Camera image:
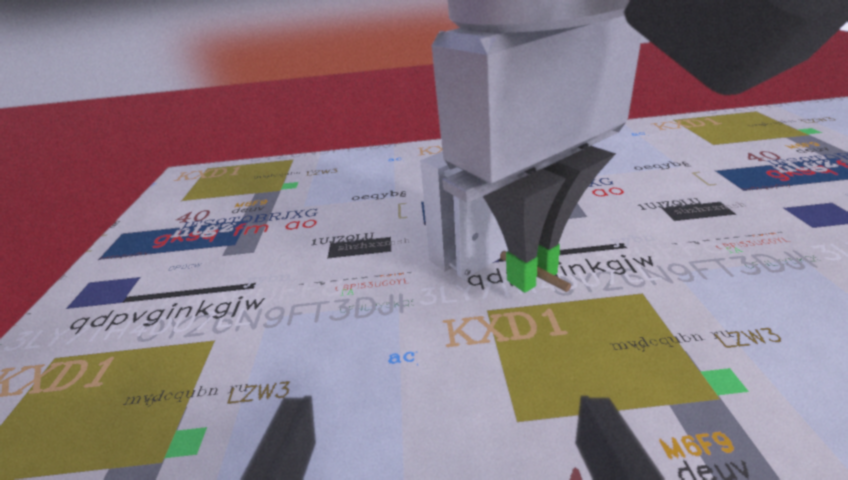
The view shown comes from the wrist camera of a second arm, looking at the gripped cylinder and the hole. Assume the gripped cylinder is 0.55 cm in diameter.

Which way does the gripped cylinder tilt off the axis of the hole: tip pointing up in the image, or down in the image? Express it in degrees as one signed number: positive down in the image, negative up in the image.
+4
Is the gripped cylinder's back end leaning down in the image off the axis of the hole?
No
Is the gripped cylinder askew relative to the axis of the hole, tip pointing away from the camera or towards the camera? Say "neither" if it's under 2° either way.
Towards
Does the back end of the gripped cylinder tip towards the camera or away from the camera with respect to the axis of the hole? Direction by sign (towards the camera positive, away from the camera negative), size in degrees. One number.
-9
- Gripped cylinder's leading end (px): (501, 253)
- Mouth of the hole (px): (475, 236)
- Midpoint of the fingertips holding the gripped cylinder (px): (532, 276)
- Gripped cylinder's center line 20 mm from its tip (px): (530, 268)
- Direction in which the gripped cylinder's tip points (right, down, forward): [-0.72, -0.41, 0.56]
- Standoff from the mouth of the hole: 23.7 mm
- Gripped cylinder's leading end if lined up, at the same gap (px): (501, 253)
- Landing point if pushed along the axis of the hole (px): (475, 237)
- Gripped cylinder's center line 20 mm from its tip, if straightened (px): (527, 269)
